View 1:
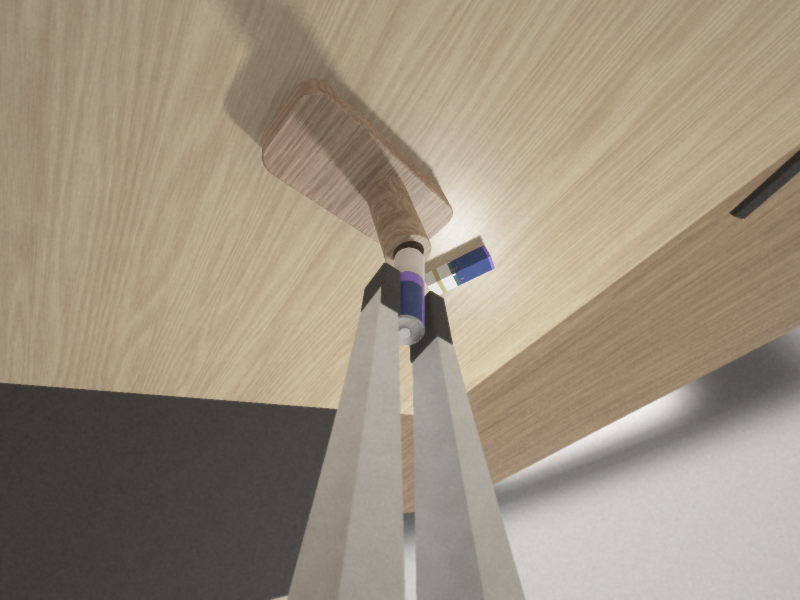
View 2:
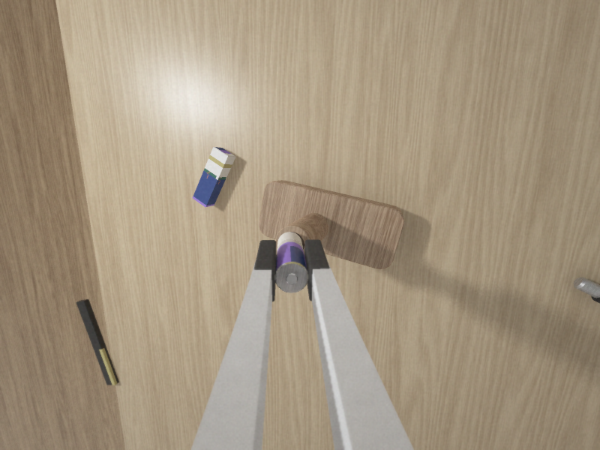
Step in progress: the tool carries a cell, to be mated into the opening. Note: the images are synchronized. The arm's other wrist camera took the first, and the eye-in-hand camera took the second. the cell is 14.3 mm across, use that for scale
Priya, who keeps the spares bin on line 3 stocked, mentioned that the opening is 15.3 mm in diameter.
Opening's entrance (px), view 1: [408, 253]
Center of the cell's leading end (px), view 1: [409, 260]
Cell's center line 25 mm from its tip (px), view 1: [407, 291]
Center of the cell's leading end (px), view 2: [289, 243]
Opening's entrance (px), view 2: [292, 244]
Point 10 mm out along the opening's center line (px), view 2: [286, 248]
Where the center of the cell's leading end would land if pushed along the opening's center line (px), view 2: [291, 241]
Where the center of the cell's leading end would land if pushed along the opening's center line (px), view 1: [407, 255]
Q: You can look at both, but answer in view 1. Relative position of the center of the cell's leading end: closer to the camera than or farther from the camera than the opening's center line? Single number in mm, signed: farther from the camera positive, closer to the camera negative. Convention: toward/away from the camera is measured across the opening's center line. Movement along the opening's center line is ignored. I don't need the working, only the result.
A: 1
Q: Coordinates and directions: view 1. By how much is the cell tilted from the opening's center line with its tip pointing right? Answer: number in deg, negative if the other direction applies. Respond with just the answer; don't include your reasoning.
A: 12
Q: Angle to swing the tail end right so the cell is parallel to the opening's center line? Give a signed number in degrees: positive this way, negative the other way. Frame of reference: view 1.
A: 12
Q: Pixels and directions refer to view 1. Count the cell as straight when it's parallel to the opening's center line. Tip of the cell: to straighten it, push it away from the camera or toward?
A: Toward
